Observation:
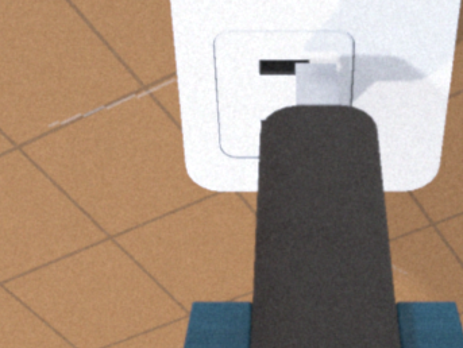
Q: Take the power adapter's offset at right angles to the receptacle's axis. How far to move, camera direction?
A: 1.9 mm away from the camera.

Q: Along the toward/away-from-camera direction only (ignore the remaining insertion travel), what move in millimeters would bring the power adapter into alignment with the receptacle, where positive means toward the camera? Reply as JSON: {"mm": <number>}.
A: {"mm": -1.9}

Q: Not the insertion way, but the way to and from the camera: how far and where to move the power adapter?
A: 1.9 mm farther from the camera

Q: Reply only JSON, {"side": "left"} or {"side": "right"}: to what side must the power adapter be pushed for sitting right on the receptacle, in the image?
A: {"side": "left"}
